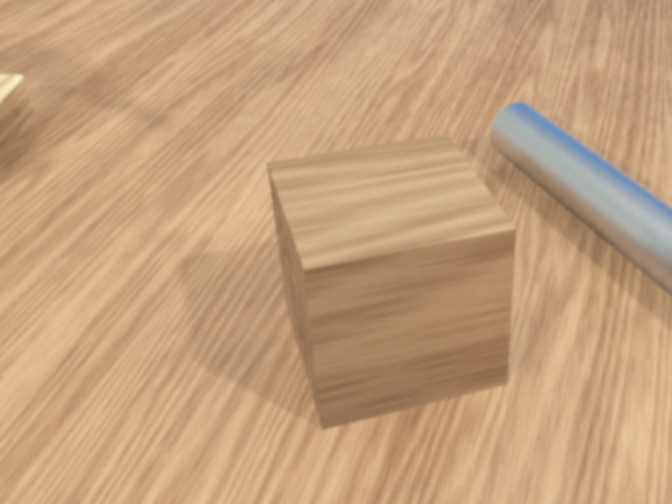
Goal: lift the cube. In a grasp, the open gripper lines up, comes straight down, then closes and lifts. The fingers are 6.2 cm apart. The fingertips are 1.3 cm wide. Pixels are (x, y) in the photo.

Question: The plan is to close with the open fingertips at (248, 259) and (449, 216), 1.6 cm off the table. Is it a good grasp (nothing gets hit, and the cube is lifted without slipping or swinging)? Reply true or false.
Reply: false
